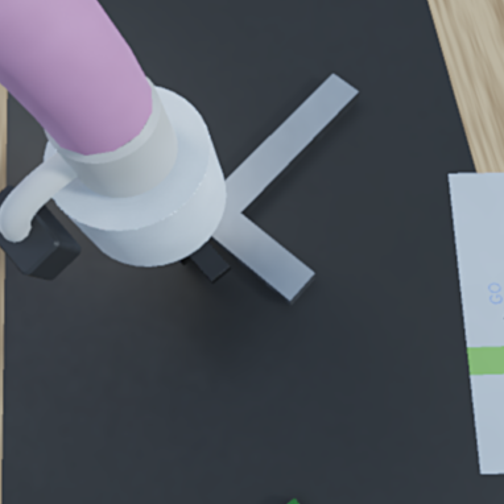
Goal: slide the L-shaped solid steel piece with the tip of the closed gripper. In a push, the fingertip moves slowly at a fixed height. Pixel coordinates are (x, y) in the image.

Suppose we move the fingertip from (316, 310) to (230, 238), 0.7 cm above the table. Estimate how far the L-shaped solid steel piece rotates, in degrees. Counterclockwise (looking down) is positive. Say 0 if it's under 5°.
-26
